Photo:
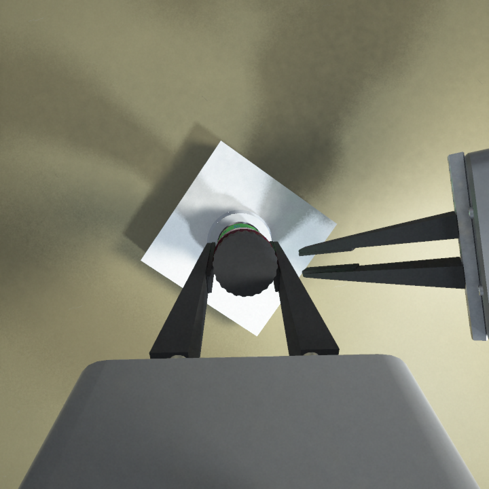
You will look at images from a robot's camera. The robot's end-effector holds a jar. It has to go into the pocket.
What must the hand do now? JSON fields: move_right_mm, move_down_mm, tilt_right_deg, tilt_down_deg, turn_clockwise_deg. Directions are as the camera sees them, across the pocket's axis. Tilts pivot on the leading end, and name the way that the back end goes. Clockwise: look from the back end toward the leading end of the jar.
{"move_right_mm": 0.1, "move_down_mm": 0.1, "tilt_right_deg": 0, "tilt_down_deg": 0, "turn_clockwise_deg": 0}
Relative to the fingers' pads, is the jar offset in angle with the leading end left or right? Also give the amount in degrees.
left, 2°
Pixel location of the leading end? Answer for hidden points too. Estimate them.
(240, 244)
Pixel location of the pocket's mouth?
(240, 244)
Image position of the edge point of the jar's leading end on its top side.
(240, 226)
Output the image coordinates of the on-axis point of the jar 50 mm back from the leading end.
(243, 257)
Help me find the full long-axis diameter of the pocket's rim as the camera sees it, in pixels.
46 px
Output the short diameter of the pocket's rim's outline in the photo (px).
46 px
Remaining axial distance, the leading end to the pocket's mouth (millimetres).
Hard to tell from nearly end-on: probably 0 to 14 mm. A side view would help.
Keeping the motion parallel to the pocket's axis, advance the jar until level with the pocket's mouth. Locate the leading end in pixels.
(240, 244)
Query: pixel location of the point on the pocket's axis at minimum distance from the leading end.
(240, 245)
